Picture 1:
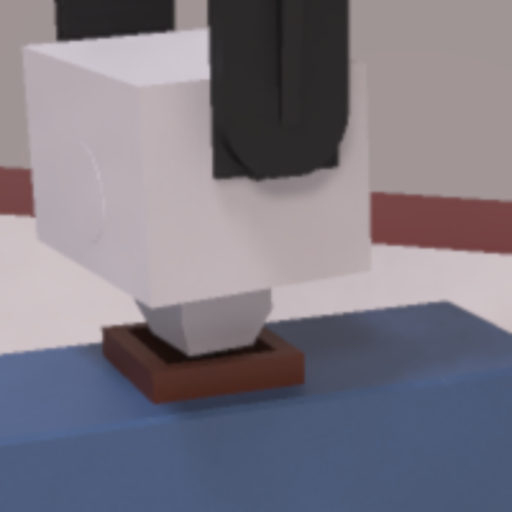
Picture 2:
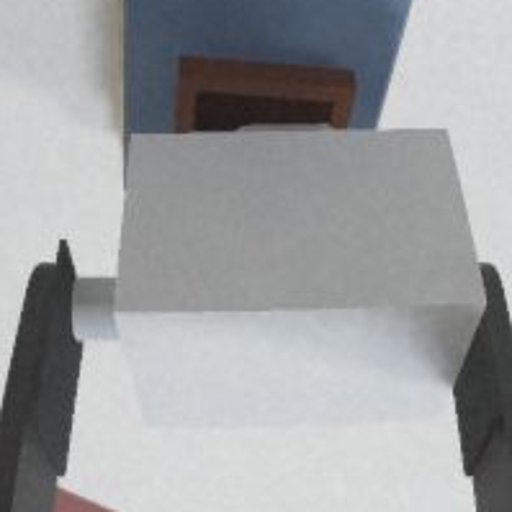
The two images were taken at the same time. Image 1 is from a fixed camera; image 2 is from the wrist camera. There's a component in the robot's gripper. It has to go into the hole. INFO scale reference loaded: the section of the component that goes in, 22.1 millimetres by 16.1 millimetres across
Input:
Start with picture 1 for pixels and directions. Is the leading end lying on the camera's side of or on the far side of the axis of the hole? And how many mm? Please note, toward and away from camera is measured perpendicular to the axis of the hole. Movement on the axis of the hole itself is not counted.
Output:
camera's side, 5 mm
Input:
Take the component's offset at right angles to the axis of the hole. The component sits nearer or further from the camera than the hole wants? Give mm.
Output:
Nearer, 5 mm.
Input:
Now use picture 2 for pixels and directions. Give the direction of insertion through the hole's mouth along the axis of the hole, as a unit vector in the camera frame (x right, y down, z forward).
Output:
[0.00, -0.71, 0.70]
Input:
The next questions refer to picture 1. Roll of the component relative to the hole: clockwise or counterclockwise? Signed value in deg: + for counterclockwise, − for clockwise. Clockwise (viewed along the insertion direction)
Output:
6
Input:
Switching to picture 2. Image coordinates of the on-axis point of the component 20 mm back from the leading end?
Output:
[289, 230]
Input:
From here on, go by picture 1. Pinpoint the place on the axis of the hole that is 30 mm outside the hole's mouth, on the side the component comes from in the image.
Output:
[192, 167]
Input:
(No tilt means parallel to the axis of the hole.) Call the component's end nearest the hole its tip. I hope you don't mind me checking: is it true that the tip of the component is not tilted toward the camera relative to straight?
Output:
Yes
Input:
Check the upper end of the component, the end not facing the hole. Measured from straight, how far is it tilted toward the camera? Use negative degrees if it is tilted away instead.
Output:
2°
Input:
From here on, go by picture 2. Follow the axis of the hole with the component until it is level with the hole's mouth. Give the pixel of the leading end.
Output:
[284, 140]
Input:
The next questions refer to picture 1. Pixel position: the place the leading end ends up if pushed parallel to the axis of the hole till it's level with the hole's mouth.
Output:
[202, 347]
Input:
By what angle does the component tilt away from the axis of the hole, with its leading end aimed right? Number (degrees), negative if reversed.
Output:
1
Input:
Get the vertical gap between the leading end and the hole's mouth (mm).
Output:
2 mm
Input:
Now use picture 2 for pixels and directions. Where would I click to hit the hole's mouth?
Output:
[260, 134]
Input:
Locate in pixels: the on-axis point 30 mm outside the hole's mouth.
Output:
[259, 262]
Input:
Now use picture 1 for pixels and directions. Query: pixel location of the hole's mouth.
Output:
[199, 339]
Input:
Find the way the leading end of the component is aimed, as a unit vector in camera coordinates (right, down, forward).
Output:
[0.02, 0.96, 0.28]
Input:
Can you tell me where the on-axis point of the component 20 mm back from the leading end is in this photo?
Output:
[195, 223]
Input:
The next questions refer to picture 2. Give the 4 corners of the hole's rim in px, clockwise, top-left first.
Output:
[195, 90], [334, 102], [318, 174], [190, 164]
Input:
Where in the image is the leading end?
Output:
[284, 146]
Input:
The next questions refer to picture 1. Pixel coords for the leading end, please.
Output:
[202, 338]
